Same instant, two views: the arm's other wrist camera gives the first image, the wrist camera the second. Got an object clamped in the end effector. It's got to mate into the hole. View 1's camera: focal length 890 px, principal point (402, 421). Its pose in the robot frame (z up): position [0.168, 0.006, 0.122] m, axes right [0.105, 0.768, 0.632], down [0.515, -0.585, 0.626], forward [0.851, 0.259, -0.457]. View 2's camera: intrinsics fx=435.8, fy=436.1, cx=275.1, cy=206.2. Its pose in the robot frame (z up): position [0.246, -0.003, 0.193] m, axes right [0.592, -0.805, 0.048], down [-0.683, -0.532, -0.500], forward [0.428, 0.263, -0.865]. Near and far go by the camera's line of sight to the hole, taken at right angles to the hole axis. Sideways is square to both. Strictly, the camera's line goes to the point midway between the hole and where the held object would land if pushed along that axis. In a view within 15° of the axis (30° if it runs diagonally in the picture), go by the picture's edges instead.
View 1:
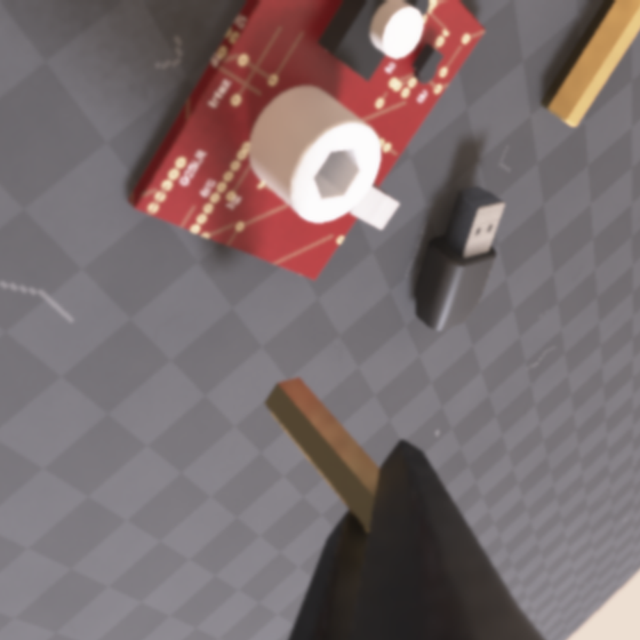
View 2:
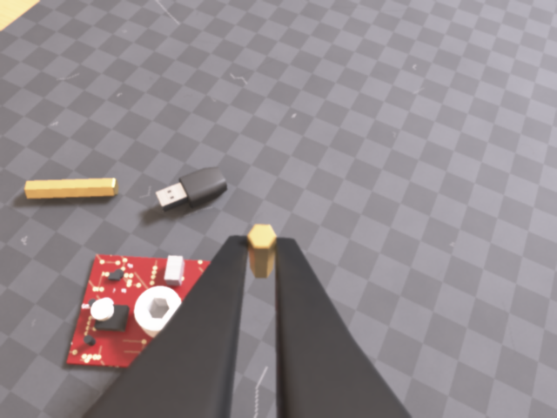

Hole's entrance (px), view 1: (338, 174)
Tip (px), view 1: (284, 395)
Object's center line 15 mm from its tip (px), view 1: (328, 446)
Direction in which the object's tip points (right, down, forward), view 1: [-0.57, -0.60, 0.56]
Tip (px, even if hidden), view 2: (261, 268)
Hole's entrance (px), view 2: (157, 308)
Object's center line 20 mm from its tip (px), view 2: (261, 253)
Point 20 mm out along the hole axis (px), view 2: (146, 290)
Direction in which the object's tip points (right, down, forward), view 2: [-0.03, 0.39, 0.92]
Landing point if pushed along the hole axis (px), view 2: (261, 272)
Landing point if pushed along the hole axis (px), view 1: (273, 383)

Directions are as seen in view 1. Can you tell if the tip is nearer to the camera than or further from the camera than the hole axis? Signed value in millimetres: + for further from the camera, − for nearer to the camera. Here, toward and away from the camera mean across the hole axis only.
+26

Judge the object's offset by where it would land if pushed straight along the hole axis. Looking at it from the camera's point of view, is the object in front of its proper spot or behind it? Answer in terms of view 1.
behind

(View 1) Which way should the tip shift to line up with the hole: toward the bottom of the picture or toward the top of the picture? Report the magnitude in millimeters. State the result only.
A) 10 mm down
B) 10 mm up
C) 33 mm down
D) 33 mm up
D

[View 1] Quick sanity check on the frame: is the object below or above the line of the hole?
Below

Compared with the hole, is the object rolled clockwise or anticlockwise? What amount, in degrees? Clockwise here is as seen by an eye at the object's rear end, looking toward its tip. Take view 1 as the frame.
Anticlockwise, 1 degree

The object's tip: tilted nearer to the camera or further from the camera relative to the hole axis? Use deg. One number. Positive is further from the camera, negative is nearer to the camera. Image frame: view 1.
+7
